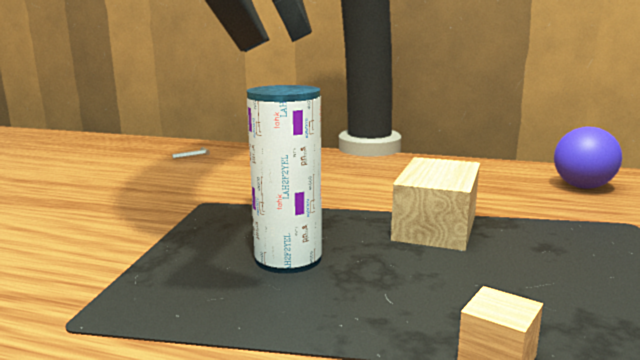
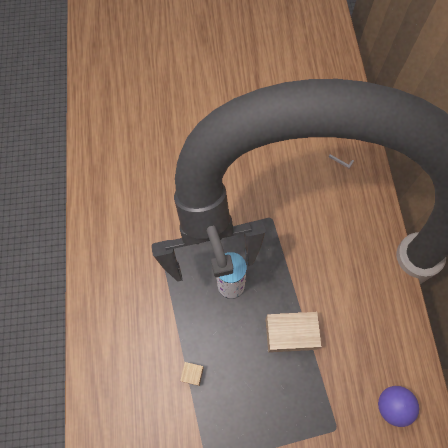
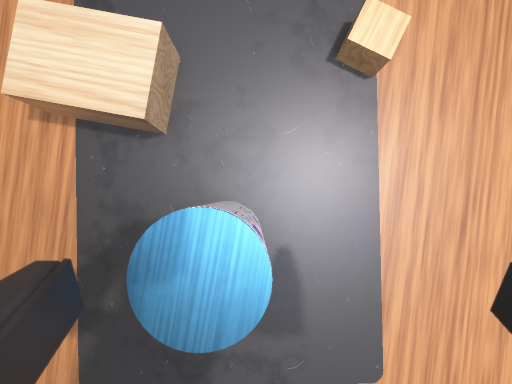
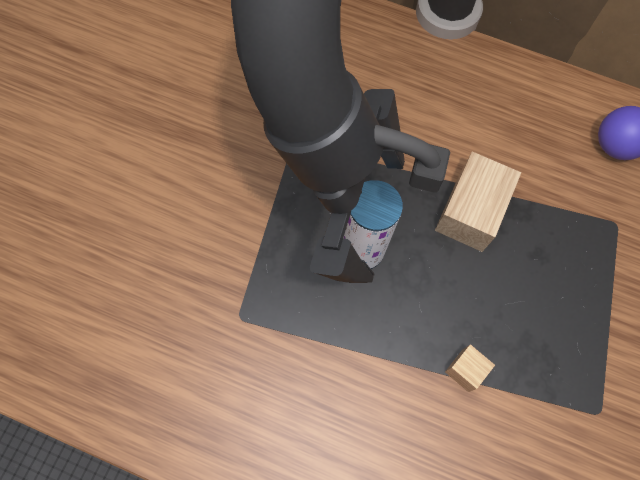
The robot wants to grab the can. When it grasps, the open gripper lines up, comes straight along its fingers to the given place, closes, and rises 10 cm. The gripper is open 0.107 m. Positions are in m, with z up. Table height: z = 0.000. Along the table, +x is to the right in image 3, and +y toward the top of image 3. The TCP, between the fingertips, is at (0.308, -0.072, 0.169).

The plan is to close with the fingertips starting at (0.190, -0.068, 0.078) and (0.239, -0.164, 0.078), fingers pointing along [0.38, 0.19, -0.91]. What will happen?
The fingers miss it, and close on air.
